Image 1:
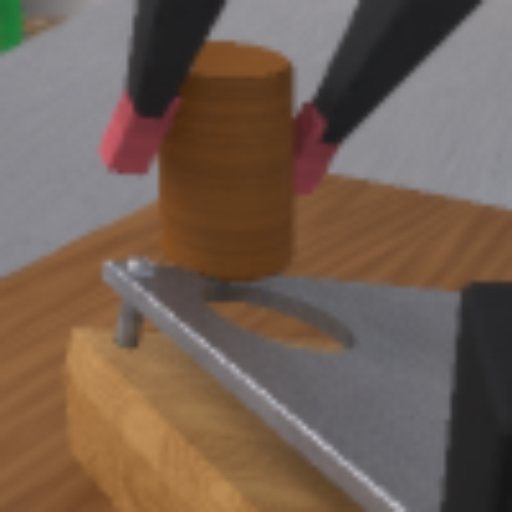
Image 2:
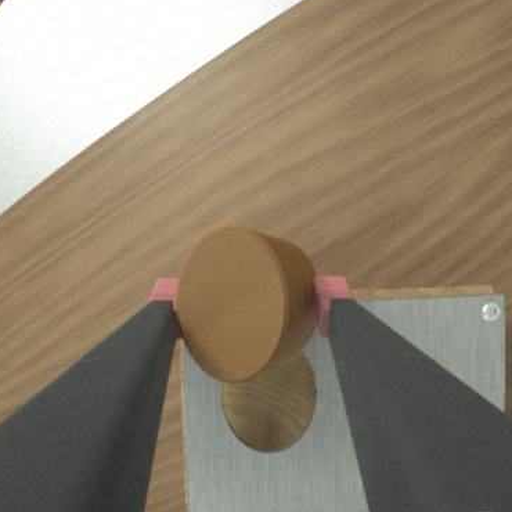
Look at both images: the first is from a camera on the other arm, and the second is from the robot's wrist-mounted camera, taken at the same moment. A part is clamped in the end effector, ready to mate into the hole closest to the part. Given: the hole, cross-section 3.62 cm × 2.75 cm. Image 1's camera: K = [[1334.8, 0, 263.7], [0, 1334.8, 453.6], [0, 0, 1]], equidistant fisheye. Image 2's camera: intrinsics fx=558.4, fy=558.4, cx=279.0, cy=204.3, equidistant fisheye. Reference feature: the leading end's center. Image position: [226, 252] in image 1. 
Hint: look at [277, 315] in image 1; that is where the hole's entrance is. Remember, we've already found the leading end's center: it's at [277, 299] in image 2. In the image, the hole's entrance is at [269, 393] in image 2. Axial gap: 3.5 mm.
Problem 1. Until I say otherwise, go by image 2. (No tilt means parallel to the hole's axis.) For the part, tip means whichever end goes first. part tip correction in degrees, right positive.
-16.6

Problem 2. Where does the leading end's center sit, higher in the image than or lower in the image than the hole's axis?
higher

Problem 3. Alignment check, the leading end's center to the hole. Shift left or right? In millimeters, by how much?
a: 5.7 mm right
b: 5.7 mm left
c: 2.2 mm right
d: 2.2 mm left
d

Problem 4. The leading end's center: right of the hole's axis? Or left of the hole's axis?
right
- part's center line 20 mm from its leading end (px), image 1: [224, 160]
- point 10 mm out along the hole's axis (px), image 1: [290, 265]
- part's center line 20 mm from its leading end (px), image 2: [257, 301]
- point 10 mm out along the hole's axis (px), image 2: [270, 400]
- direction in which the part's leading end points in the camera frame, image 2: [0.24, 0.13, 0.96]
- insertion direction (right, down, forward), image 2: [-0.05, 0.15, 0.99]
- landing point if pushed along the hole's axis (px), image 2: [276, 298]
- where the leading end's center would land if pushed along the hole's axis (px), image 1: [222, 268]

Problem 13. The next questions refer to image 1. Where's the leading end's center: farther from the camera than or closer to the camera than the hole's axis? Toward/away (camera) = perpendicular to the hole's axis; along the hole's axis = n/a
farther

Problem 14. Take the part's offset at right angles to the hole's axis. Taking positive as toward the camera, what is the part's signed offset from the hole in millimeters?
-24.5 mm

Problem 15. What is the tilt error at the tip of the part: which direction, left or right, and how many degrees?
Right, 13.6°
